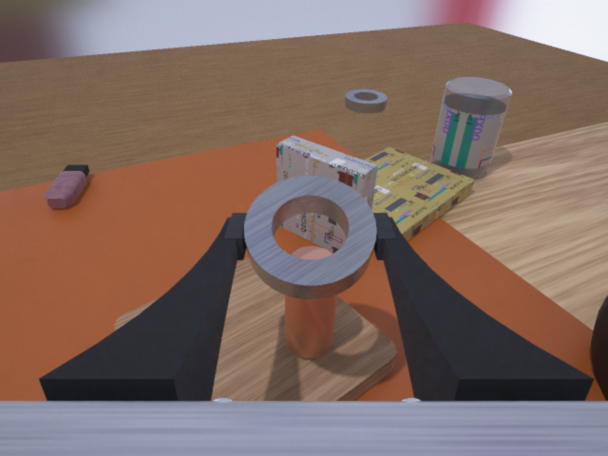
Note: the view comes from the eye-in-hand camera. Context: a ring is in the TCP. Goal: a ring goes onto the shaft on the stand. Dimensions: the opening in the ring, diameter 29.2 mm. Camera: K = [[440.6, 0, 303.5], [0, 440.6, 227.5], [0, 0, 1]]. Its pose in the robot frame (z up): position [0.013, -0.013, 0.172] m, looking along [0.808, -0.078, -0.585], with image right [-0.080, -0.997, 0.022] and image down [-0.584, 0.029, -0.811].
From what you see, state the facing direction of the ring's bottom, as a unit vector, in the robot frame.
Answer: [0.34, -0.05, -0.94]
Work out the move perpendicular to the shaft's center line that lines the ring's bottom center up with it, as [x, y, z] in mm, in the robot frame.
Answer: [8.7, -2.4, 0.0]
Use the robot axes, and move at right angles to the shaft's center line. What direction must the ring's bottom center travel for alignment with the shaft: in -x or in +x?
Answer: +x
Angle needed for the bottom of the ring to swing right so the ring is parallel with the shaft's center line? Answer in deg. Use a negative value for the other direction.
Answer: 0
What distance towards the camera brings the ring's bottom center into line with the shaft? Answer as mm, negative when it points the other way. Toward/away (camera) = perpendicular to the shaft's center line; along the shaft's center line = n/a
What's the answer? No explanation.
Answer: -9
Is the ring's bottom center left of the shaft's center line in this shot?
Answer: Yes
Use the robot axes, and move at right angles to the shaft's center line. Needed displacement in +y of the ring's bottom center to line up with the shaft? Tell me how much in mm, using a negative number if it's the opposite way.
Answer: -2
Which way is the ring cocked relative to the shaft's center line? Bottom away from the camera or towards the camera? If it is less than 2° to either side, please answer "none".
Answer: Away
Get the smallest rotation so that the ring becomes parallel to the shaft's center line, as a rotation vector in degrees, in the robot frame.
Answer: [3, 20, 0]
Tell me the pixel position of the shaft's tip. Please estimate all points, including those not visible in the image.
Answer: [312, 260]
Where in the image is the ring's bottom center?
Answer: [309, 242]
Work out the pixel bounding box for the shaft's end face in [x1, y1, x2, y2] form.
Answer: [289, 246, 335, 275]
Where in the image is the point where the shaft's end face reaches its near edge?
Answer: [311, 275]
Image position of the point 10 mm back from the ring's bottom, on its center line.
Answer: [310, 228]
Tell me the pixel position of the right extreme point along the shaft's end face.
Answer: [335, 261]
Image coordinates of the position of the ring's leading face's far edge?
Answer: [311, 193]
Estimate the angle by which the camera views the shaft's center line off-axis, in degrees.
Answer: 50°
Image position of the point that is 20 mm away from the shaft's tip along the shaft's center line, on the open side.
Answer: [314, 222]
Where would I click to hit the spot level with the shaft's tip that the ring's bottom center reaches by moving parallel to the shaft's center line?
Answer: [308, 273]
